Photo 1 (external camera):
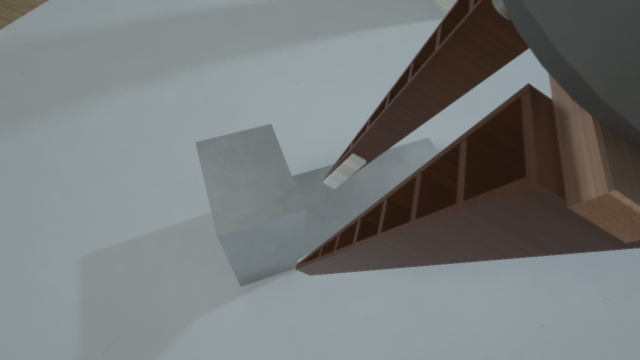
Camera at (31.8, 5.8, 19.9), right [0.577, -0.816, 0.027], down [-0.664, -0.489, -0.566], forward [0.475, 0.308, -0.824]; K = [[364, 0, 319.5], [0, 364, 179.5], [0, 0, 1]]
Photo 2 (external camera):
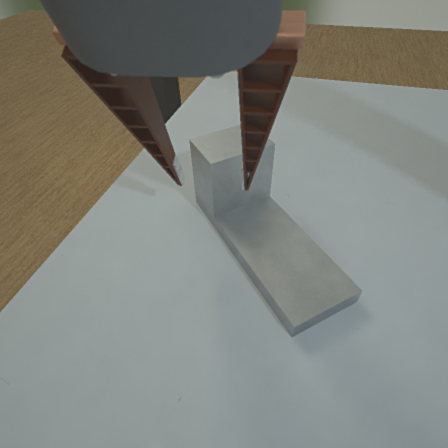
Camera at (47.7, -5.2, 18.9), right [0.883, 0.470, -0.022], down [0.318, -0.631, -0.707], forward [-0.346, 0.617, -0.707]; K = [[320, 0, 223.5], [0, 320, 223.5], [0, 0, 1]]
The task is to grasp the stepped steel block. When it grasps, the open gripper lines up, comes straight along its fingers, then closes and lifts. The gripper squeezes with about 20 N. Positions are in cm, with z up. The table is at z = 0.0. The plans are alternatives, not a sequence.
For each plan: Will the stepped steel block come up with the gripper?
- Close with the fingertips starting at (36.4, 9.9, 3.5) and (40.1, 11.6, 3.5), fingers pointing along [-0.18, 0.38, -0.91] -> No.
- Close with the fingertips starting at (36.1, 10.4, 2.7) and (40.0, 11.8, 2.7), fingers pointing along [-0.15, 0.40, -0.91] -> No.
